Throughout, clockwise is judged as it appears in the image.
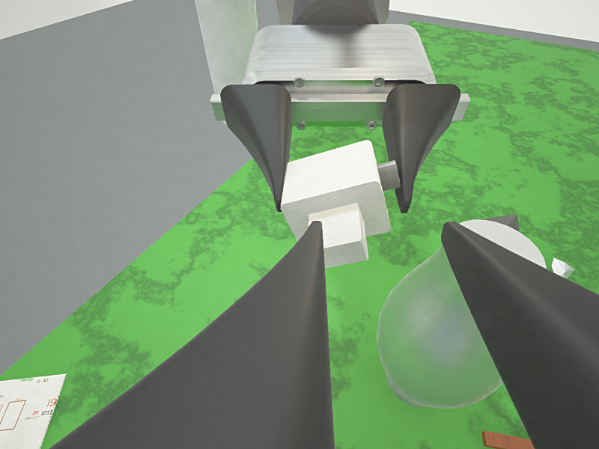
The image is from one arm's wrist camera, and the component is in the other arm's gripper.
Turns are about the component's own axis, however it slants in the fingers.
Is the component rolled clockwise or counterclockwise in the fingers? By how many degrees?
counterclockwise, 18.7 degrees
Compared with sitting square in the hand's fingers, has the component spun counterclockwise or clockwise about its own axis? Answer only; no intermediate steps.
counterclockwise
